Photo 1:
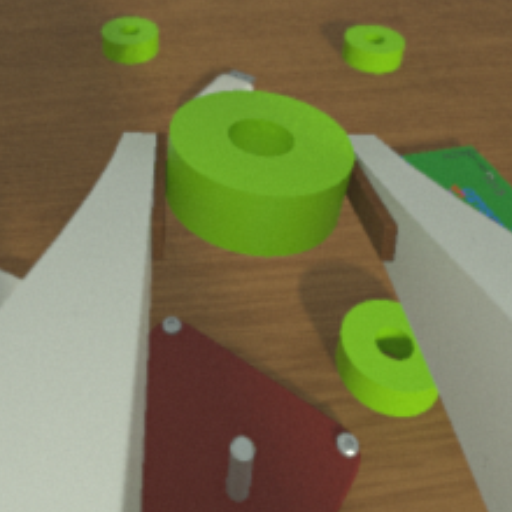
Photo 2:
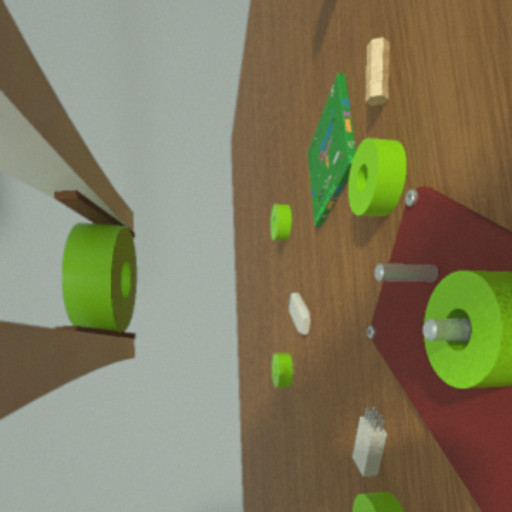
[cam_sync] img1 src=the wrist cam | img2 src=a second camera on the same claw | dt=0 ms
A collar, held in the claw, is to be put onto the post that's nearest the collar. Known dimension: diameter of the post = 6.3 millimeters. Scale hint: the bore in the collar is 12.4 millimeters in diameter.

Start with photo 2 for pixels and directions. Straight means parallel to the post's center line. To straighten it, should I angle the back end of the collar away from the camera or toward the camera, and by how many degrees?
Toward the camera, 4 degrees

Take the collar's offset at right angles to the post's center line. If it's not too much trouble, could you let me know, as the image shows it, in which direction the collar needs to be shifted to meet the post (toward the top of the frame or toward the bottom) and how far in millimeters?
Toward the top of the frame, 4.3 mm

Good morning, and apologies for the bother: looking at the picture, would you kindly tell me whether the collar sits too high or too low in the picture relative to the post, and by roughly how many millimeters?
Too low, by 4.3 mm

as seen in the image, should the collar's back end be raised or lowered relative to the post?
it should be lowered.

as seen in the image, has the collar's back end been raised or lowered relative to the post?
it's been raised.

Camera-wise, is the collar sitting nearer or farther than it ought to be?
farther
